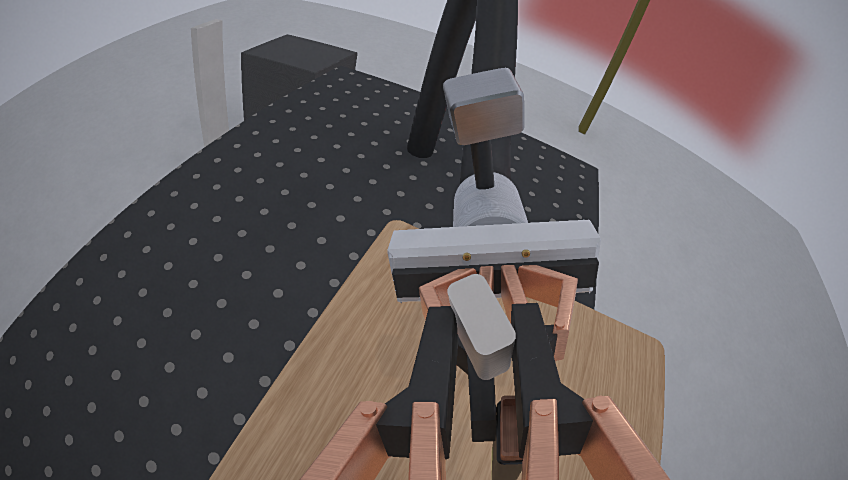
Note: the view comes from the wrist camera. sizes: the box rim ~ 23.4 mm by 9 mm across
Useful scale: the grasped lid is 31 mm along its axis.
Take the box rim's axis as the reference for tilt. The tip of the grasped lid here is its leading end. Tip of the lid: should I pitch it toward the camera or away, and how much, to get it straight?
Toward, 9°
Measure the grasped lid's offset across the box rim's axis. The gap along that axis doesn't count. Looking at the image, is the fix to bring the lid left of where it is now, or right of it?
The fix is to bring it right.
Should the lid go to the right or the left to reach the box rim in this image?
The right
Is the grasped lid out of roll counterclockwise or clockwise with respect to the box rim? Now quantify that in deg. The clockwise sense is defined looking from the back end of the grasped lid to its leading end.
counterclockwise, 24 degrees
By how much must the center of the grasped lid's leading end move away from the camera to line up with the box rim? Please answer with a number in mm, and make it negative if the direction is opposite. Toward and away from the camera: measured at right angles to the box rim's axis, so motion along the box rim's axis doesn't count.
-31
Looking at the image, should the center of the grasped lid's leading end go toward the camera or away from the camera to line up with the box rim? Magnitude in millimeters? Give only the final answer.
toward, 31 mm
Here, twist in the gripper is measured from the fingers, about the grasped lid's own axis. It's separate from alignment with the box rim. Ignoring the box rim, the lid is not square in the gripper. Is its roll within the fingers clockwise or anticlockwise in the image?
Anticlockwise
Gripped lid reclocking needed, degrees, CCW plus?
-25°
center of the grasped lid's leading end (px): (482, 345)
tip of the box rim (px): (513, 424)
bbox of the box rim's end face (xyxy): [500, 394, 527, 456]
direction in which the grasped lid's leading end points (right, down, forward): [0.15, 0.58, 0.80]
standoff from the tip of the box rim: 2 mm
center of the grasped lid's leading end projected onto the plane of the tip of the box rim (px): (482, 348)
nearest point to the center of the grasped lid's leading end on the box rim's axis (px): (514, 422)
